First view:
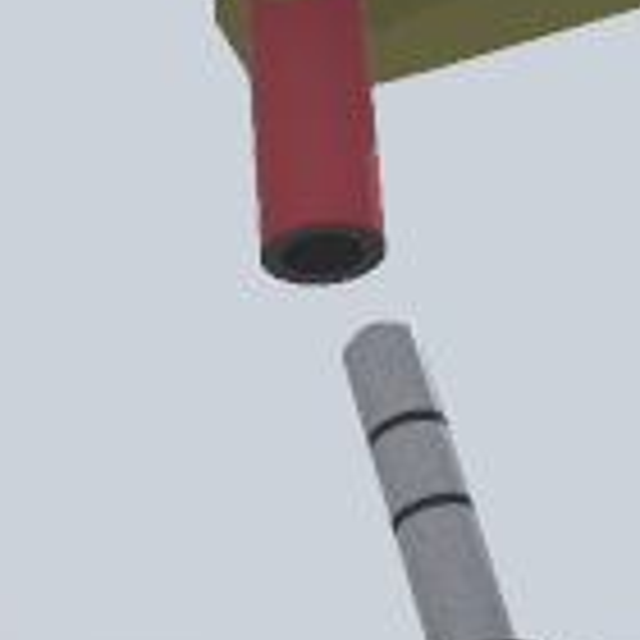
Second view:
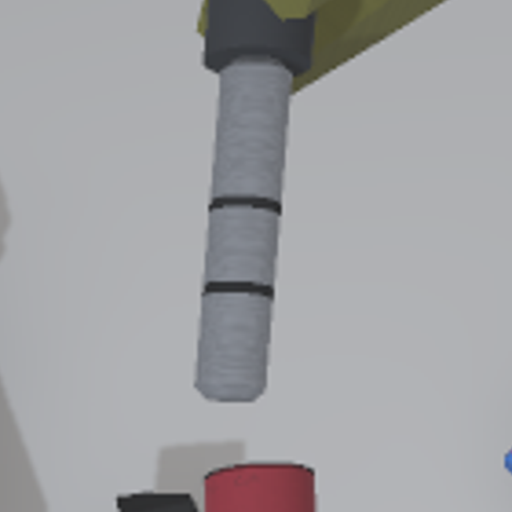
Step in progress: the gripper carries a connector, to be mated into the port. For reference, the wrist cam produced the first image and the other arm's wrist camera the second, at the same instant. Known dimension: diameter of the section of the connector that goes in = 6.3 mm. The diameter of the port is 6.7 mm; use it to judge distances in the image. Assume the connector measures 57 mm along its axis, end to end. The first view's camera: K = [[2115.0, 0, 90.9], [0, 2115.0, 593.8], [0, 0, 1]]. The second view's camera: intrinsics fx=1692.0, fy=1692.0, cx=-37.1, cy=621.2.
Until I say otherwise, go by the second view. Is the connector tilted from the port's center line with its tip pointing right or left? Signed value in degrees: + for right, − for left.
-7

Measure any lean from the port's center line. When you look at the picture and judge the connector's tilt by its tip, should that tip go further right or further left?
The tip should go further right.

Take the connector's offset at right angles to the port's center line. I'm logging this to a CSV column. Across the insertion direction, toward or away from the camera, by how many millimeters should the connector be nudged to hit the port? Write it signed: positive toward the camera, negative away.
-5

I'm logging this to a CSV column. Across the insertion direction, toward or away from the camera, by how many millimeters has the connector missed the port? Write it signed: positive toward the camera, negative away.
5

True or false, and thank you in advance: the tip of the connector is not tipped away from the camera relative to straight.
False

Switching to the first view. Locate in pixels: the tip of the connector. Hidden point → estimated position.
x=377, y=337

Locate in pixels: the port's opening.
x=323, y=254

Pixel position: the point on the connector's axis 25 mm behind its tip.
x=462, y=611

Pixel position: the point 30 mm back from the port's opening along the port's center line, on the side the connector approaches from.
x=349, y=606

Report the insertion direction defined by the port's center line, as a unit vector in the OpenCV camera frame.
[-0.03, -0.94, 0.35]

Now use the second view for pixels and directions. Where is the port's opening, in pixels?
x=258, y=476

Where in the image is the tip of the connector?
x=229, y=399

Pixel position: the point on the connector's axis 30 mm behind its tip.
x=257, y=63

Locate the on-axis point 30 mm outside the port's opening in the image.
x=244, y=165

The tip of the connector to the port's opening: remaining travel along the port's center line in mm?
6 mm

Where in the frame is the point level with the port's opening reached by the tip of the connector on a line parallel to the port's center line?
x=231, y=466

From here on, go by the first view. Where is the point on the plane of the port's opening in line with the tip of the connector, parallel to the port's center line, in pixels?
x=372, y=270

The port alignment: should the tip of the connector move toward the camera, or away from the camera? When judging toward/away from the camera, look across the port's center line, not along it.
toward

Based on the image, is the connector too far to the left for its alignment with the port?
No

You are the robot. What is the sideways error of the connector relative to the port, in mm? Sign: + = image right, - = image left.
+4 mm
